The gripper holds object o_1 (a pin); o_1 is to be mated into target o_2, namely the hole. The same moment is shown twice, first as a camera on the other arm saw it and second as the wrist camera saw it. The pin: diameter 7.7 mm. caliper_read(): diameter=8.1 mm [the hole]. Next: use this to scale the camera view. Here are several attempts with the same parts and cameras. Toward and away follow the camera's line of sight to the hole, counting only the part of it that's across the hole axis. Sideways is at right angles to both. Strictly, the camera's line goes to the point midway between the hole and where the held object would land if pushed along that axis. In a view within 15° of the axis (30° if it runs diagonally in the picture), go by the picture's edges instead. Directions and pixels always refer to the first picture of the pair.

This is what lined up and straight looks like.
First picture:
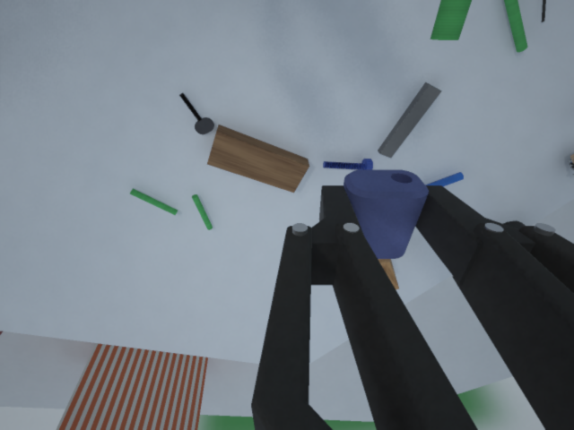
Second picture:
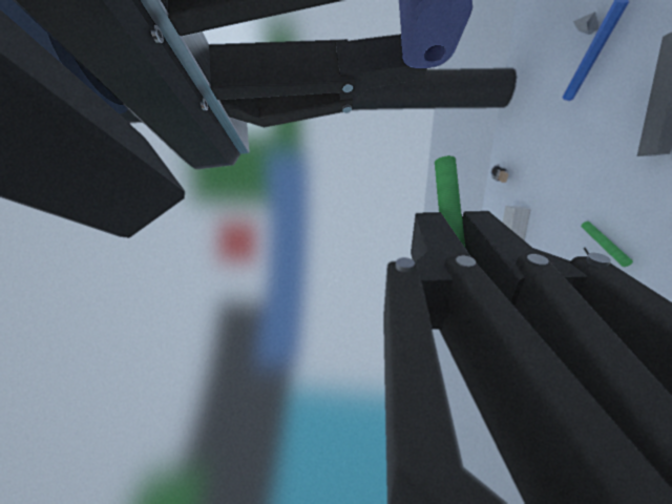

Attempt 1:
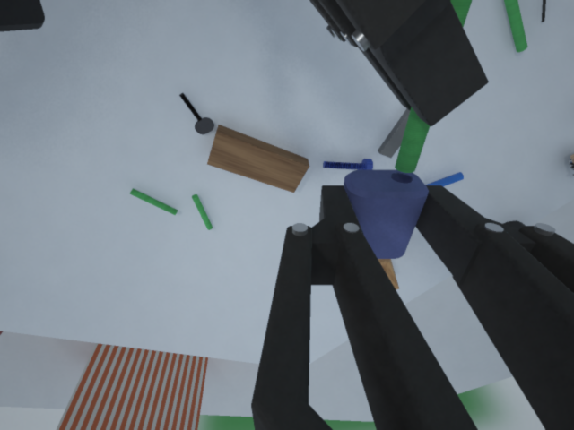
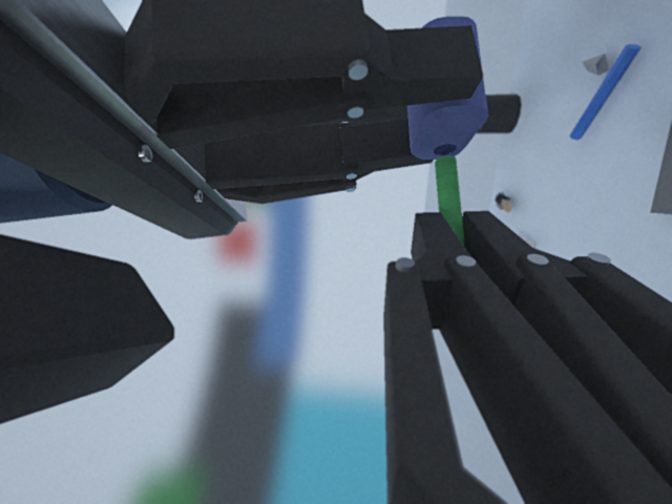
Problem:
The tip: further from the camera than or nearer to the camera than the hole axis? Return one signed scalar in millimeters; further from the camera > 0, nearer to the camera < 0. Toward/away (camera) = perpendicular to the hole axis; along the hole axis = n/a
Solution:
-0.1
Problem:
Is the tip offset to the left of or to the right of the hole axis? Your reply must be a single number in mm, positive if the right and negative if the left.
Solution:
0.1
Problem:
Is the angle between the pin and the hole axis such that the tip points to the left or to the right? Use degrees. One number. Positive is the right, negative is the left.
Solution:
0.0
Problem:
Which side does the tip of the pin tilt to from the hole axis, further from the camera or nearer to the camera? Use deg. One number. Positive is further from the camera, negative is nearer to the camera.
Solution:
0.2
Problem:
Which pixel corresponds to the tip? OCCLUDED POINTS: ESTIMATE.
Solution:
[404, 168]

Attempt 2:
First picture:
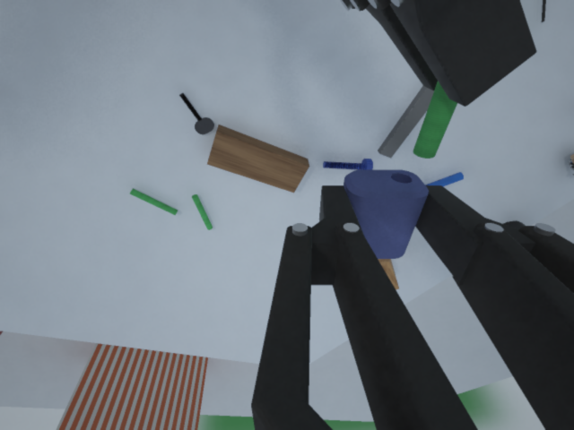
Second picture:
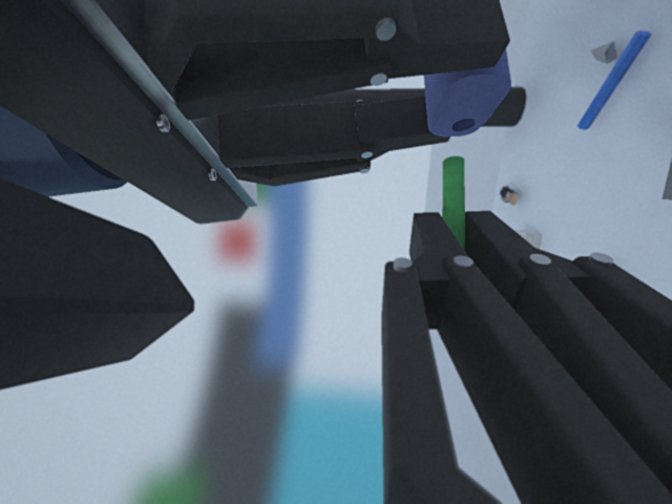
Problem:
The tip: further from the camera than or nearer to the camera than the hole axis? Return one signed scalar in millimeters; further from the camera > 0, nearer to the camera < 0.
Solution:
-1.5
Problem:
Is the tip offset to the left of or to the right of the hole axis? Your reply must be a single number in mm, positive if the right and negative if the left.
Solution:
4.8
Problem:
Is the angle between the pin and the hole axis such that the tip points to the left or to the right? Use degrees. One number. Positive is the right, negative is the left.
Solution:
-2.0
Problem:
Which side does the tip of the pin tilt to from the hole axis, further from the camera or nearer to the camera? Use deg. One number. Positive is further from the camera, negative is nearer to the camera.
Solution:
5.5
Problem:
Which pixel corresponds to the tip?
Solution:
[424, 153]

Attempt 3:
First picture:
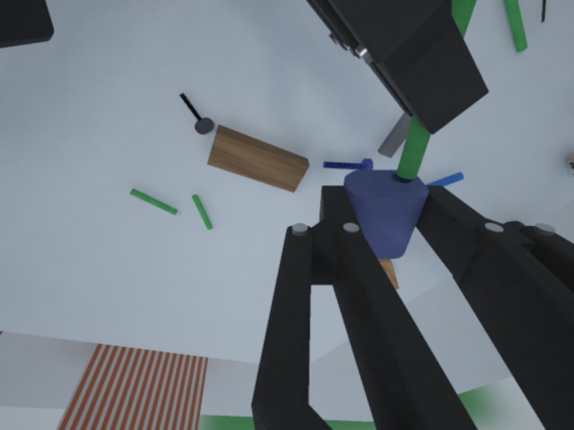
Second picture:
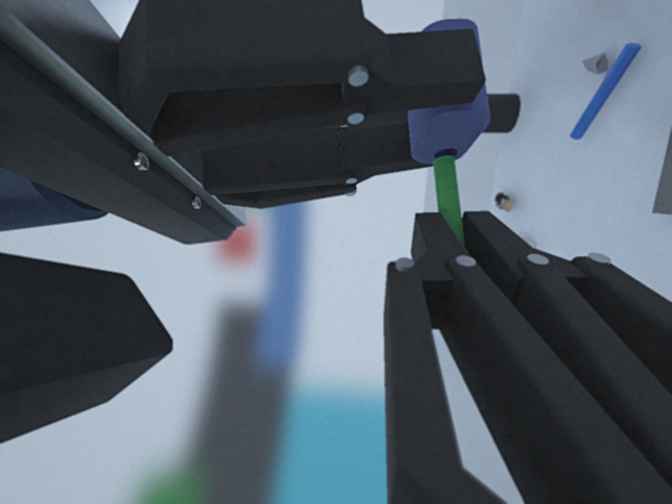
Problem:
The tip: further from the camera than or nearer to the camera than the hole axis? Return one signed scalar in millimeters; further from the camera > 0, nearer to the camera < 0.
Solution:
-0.1
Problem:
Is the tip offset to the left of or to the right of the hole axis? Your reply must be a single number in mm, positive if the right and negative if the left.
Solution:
1.3
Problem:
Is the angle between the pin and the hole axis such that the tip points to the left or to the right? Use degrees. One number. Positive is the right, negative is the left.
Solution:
0.2
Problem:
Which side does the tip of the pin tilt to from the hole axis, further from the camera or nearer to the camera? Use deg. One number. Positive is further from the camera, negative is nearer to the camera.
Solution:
-0.5
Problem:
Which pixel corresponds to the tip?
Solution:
[406, 174]

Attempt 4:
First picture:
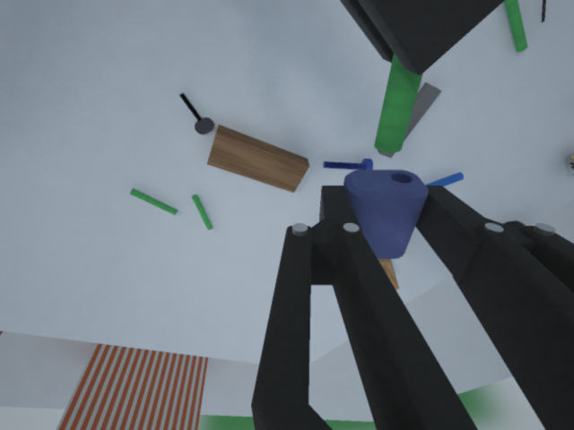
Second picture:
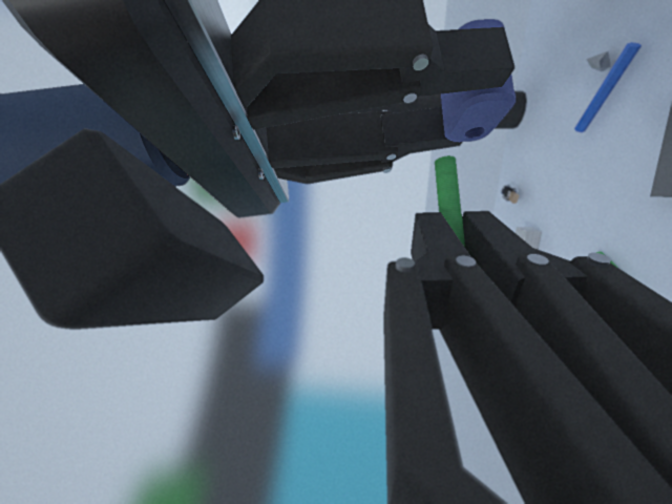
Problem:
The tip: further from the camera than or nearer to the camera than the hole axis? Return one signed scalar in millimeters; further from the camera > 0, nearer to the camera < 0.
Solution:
-26.2
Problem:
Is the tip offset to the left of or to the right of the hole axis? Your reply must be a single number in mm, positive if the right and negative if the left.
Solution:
-7.0
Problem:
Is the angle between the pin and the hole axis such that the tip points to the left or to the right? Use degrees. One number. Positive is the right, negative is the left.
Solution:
0.0
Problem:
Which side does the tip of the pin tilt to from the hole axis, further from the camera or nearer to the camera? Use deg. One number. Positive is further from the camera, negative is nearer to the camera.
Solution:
0.0
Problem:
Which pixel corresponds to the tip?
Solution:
[387, 147]
